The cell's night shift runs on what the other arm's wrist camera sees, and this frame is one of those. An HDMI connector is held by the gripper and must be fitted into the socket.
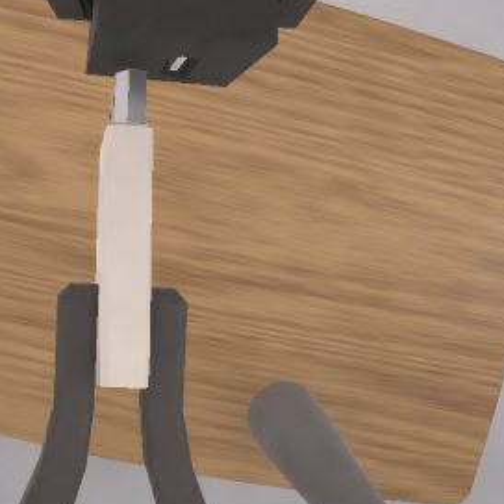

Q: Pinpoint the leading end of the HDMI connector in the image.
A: (127, 84)
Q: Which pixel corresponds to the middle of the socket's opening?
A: (178, 67)
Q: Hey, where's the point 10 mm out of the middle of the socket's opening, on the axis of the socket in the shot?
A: (174, 127)
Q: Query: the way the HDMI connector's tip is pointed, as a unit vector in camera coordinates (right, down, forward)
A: [0.00, -0.97, 0.24]
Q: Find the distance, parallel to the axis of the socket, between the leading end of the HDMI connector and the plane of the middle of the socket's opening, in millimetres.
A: 3.9 mm
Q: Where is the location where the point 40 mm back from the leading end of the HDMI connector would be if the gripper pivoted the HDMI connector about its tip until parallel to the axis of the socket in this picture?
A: (112, 337)
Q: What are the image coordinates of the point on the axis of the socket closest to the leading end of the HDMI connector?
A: (176, 90)
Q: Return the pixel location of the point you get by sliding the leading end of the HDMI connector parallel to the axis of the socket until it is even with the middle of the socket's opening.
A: (129, 60)
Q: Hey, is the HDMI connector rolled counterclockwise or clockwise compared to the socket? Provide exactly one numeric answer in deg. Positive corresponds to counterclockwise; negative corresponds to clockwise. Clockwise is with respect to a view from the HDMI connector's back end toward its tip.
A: 0.4
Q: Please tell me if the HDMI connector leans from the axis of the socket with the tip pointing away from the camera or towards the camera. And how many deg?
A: Away, 9.6°
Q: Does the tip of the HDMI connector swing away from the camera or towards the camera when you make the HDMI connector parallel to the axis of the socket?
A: Towards
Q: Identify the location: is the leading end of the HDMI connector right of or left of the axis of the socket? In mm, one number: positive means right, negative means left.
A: -8.0
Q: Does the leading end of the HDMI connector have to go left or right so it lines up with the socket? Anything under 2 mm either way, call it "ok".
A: Right
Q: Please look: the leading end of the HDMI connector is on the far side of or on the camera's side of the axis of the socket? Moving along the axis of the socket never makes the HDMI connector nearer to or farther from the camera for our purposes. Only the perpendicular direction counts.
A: Camera's side
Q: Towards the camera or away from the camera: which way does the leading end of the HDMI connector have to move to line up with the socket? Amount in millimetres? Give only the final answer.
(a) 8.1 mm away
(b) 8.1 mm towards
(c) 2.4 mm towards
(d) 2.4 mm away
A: d
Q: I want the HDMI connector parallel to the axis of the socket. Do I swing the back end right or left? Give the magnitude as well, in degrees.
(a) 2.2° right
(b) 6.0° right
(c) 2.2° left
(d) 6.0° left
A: c
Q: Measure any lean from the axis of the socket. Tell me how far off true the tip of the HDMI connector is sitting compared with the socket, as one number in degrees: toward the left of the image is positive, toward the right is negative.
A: 2.2°
